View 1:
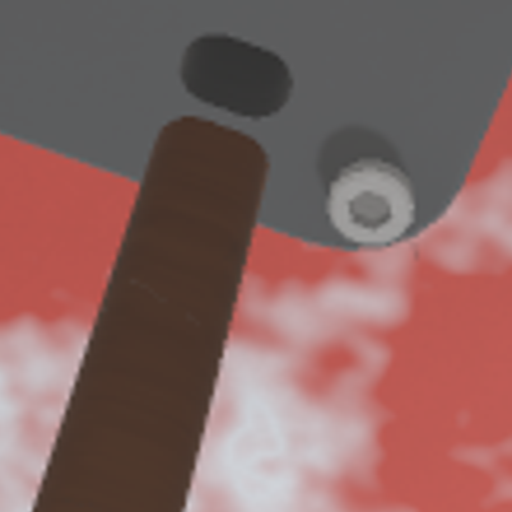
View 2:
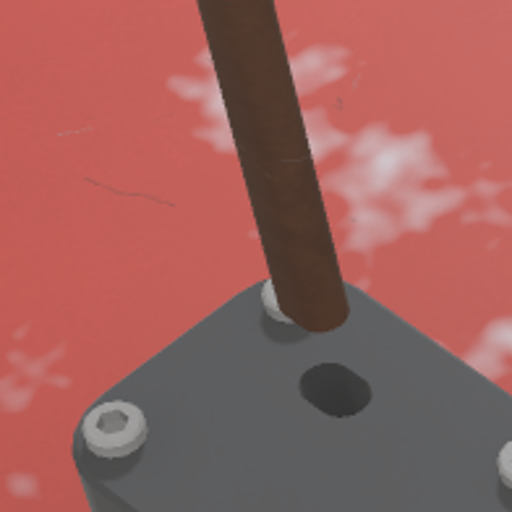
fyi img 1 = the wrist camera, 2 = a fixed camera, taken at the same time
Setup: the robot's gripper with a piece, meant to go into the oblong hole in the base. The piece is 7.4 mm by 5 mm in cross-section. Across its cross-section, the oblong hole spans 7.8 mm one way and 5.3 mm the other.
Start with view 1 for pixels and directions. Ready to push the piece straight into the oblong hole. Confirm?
Yes. It's lined up and straight, so guide it straight in.
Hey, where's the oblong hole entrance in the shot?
[235, 76]
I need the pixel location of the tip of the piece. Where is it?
[211, 158]
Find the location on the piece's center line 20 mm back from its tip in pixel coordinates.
[162, 326]
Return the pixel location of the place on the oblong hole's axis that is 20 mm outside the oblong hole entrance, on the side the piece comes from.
[192, 225]
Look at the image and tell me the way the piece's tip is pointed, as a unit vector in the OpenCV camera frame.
[0.08, -0.50, 0.86]
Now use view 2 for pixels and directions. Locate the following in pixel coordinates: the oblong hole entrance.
[335, 389]
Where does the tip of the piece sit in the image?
[313, 306]
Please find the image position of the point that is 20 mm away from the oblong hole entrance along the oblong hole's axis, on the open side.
[298, 243]
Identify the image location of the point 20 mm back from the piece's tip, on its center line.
[274, 152]
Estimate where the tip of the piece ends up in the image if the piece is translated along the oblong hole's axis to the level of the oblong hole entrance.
[335, 390]
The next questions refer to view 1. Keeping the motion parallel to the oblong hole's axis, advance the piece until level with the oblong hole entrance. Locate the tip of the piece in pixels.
[235, 75]
